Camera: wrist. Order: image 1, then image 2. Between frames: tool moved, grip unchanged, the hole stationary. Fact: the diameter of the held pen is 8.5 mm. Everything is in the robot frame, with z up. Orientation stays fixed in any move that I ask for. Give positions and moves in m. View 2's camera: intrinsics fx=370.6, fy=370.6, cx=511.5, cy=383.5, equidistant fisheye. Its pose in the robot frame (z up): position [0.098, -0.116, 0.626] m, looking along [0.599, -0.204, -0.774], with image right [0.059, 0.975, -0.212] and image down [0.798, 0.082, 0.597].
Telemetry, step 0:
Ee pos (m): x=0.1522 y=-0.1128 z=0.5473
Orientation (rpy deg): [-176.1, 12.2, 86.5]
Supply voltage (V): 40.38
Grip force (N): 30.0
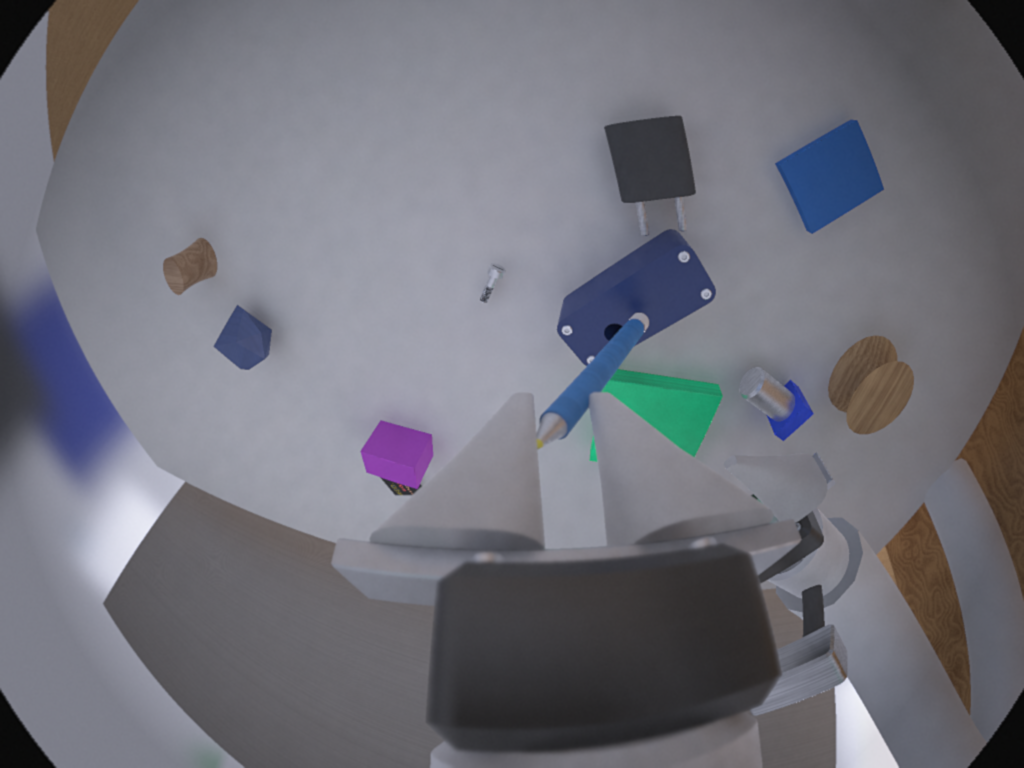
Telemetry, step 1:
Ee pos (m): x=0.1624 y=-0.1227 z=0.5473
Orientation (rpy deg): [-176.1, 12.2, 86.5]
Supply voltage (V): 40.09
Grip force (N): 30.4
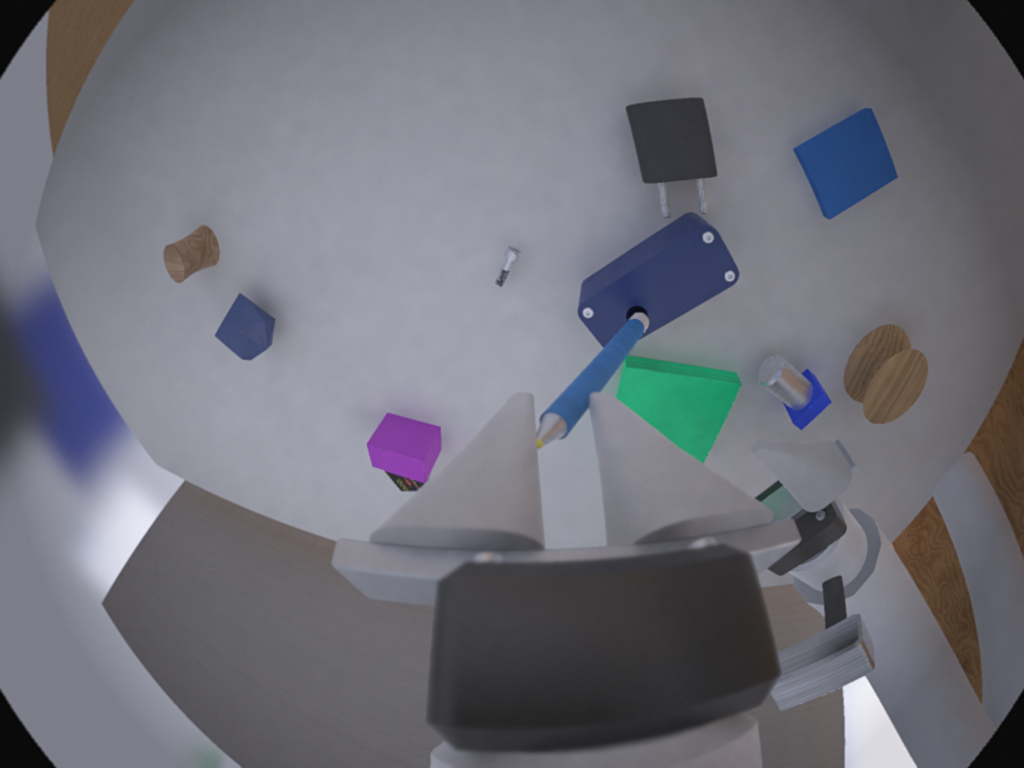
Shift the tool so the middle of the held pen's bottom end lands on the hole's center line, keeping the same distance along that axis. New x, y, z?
x=0.1633 y=-0.1236 z=0.5473
